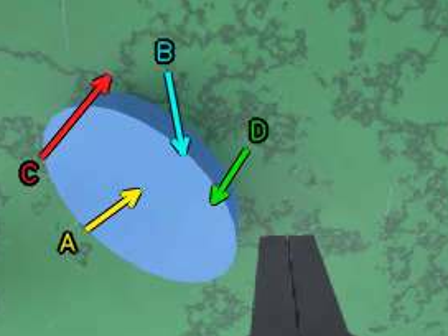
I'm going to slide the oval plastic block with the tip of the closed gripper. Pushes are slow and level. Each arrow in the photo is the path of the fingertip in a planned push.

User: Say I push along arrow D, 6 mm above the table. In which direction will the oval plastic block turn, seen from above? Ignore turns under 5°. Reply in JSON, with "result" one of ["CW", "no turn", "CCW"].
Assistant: {"result": "CW"}
